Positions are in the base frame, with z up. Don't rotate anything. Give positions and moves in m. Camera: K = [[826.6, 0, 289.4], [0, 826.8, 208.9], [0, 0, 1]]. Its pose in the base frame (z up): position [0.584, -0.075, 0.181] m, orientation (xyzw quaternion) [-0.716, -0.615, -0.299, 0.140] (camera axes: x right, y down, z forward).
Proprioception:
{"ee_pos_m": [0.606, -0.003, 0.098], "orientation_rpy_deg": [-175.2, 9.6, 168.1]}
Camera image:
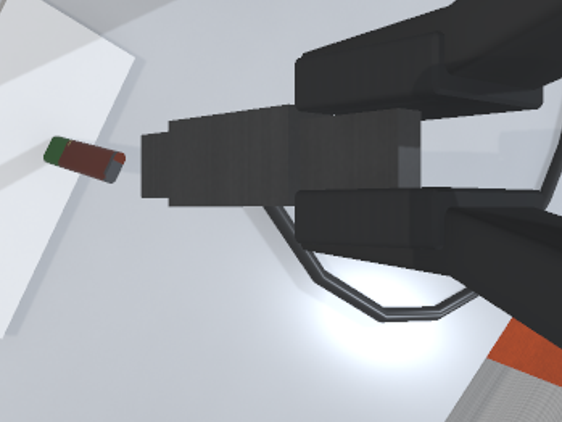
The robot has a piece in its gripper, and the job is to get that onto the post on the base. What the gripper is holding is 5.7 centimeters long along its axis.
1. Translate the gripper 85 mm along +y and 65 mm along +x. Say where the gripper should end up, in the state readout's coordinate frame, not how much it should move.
[0.671, 0.082, 0.098]
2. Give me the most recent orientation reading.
[-175.2, 9.6, 168.1]
